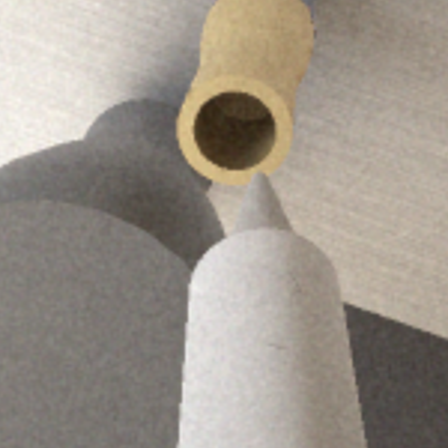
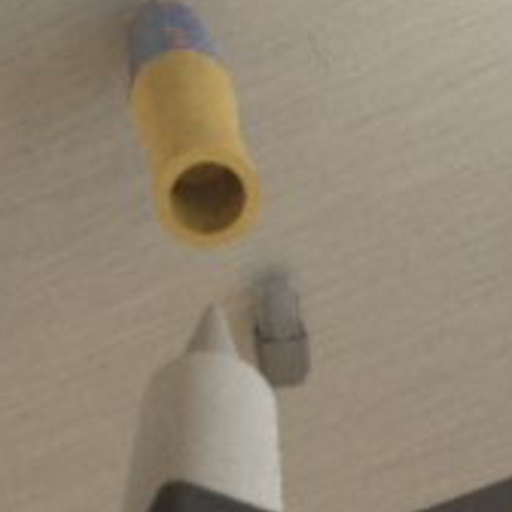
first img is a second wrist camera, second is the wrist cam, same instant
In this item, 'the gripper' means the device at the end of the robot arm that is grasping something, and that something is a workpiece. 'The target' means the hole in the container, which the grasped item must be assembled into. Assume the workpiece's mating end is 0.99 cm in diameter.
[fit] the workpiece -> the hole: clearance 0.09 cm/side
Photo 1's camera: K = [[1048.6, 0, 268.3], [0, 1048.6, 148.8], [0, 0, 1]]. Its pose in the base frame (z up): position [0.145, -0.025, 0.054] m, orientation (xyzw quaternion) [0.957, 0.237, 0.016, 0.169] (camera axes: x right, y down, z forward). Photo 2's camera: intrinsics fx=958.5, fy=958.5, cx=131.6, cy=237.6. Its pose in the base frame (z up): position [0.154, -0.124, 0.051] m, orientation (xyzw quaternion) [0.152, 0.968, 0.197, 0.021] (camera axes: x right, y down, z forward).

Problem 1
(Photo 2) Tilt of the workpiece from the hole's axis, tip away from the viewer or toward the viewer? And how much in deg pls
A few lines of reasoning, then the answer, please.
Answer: If it were straight, the workpiece would be seen about 28° from end-on
It's seen about 26° from end-on
Its rear end leans 28 - 26 = 2° toward the viewer, so its tip points away from the viewer
Answer: Away, 2 deg

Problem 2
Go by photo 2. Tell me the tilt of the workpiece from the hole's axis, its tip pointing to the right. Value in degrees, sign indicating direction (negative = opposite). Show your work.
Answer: Tip at (213, 310)
30 mm back along its center line: (205, 441)
If it were straight, that would be at (242, 446)
The difference has a component of 34.9 px to the left
At about 9.97 px/mm, that's 34.9 / 9.97 = 3.5 mm
Its rear end leans asin(3.5 / 30) = 7° that way, so its tip points to the right
Answer: 7

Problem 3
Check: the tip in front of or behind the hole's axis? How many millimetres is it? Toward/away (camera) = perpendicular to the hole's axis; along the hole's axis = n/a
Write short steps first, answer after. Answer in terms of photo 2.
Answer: Photo 2: tip at (213, 310), hole at (207, 198)
Photo 1: tip at (259, 179), hole at (234, 131)
Let g be the gap along the axis, d the offset away from photo 2's camera, and s the offset to the right in photo 2
s ≈ -2.9 mm
In photo 2 it looks 14.1 mm out along the axis: 0.36 g + 0.93 d + 0.03 s = 14.1
In photo 1 it looks 4.7 mm out along the axis: 0.33 g - 0.91 d - 0.27 s = 4.7
Solving: g = 26.1 mm, d = 5.2 mm
Answer: Behind, 5.2 mm
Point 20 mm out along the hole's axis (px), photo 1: (221, 182)
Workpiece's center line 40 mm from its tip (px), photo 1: (269, 399)
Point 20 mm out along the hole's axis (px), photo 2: (221, 251)
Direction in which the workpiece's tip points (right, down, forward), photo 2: [0.10, -0.37, 0.92]
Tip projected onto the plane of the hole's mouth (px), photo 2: (196, 232)
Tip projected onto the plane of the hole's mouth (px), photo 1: (270, 112)

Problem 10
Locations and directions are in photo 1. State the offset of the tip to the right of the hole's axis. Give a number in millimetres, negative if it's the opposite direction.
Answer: 4.4

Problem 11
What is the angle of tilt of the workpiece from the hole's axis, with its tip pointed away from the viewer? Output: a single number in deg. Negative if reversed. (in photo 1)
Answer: -5

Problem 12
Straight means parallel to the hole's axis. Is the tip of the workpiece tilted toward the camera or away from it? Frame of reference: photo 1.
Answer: toward
